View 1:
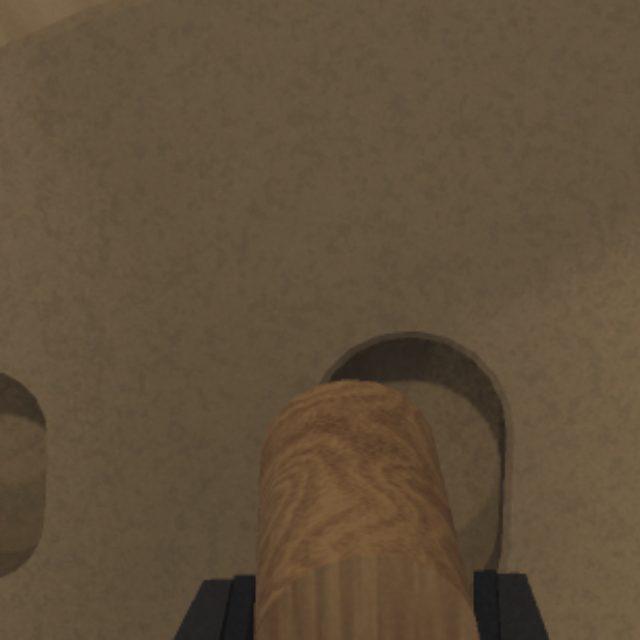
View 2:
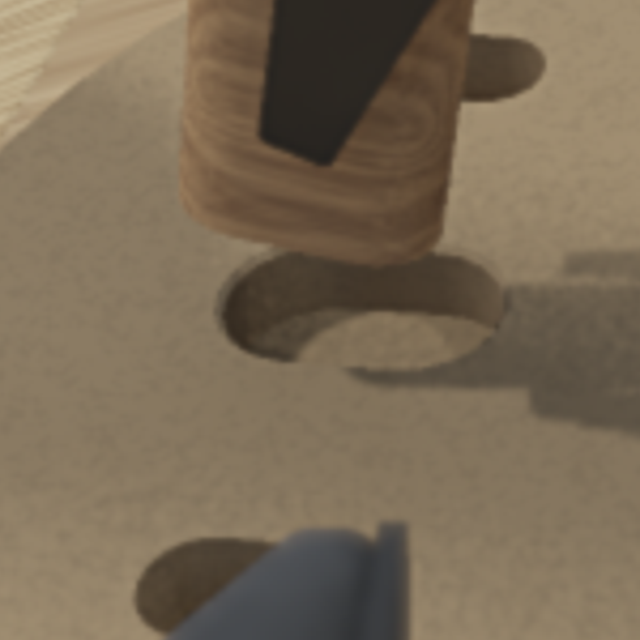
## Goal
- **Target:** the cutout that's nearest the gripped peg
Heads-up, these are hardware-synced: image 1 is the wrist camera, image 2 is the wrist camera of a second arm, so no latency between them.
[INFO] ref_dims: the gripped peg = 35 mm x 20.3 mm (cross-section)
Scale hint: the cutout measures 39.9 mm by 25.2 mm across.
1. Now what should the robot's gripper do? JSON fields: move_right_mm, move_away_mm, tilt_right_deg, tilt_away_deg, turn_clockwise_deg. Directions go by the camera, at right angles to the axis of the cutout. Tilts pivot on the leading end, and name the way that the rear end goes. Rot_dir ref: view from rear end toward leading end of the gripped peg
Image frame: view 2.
{"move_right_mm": 4.2, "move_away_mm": 5.0, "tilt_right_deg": -14, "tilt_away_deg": -2, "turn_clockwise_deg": 3}
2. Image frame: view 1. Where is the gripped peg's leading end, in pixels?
(350, 519)
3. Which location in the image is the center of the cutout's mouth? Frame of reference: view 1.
(407, 490)
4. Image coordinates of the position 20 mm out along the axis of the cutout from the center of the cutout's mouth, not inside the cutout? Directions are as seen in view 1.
(403, 536)
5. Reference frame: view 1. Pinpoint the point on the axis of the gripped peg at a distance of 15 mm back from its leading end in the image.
(356, 589)
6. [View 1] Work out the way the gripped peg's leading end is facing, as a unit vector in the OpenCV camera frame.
[-0.12, -0.24, 0.96]
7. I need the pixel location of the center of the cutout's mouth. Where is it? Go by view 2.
(361, 301)
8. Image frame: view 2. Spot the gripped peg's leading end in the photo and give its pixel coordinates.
(311, 208)
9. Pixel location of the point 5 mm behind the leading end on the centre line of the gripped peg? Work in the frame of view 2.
(314, 176)
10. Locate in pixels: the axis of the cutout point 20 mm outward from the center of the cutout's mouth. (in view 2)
(338, 183)
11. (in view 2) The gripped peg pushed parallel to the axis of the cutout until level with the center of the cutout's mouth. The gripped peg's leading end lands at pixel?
(336, 329)
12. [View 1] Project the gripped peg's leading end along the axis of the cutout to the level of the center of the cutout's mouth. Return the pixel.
(360, 474)
